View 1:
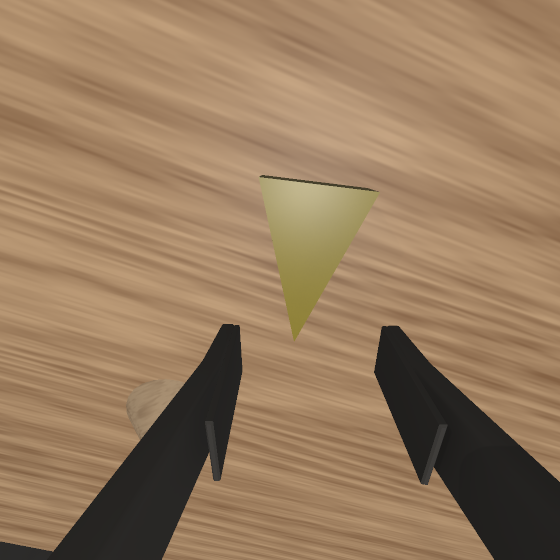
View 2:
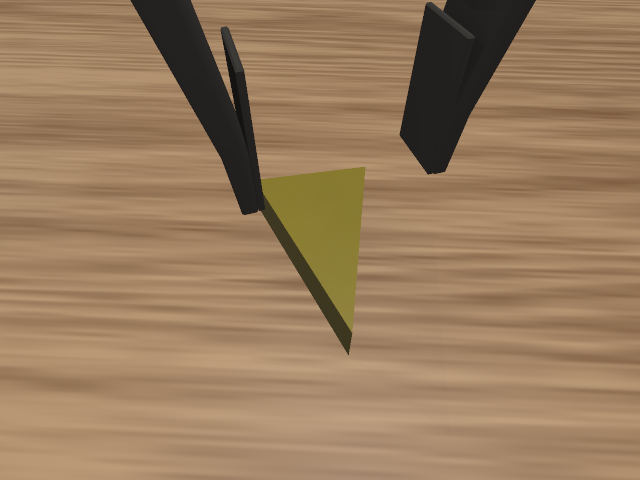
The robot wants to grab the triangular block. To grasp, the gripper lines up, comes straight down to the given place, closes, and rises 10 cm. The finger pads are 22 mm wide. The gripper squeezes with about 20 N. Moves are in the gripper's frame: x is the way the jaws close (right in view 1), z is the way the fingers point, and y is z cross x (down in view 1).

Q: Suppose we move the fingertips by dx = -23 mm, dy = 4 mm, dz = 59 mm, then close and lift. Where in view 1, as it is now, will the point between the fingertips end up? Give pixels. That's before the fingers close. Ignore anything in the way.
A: [261, 291]

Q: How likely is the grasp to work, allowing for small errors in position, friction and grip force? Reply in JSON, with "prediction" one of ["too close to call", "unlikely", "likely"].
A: {"prediction": "unlikely"}

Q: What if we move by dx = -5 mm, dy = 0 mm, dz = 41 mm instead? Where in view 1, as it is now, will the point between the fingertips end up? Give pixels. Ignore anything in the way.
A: [294, 299]

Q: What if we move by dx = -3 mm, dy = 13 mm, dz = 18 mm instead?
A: [298, 347]
